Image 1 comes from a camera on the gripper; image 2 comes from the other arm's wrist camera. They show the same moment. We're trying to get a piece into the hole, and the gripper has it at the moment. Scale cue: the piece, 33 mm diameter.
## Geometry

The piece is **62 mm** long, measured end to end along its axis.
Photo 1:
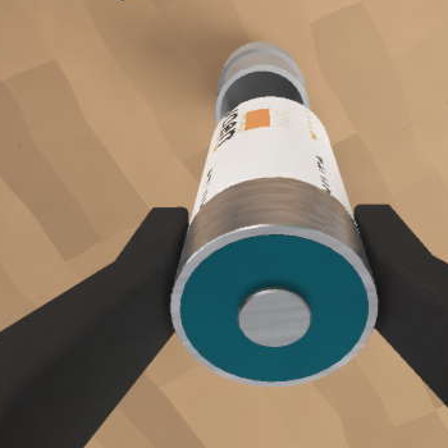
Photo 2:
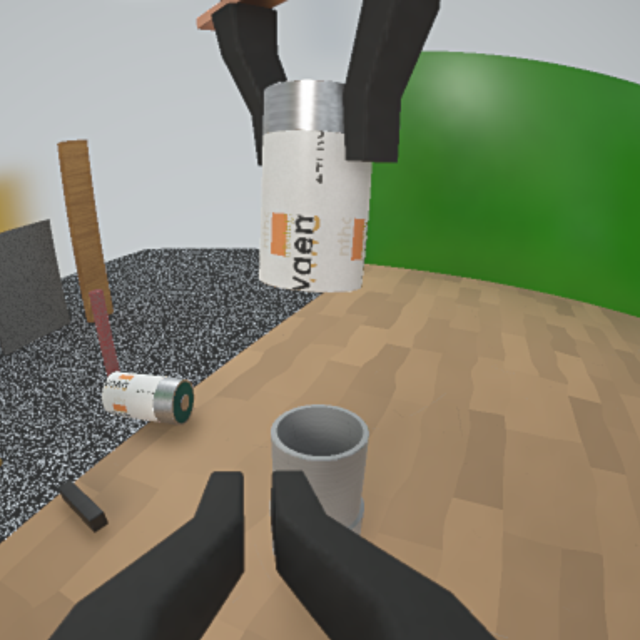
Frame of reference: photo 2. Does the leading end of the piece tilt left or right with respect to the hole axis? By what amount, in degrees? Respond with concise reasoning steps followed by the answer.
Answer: Leading end at x=310, y=281
50 mm back along its center line: x=318, y=126
If it were straight, that would be at x=305, y=125
The difference has a component of 13.5 px right
At about 3.37 px/mm, that's 13.5 / 3.37 = 4.0 mm
Its back end leans asin(4.0 / 50) = 5° that way, so its leading end points left
Final answer: 5 degrees left
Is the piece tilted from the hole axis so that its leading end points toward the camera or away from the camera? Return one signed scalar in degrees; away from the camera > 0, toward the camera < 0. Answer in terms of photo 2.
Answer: -3
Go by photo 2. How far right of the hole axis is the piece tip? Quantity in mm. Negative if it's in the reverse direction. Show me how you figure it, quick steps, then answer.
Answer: Leading end at x=310, y=281, hole at x=320, y=429
Gap along the axis ≈ 58.1 mm
Pushed straight in, it lands at x=310, y=431
Its miss has a component of 9.1 px left
Scale that way ≈ 2.59 px/mm
Offset = 9.1 / 2.59 = 3.5 mm
Final answer: -3.5
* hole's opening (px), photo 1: x=262, y=113
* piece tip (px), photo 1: x=270, y=153
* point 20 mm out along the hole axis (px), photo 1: x=263, y=127
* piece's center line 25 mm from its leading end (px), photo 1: x=271, y=198
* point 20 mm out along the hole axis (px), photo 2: x=321, y=383
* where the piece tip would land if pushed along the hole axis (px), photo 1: x=265, y=104
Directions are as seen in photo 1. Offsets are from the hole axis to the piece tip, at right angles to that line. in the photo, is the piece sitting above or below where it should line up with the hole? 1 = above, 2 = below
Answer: 1
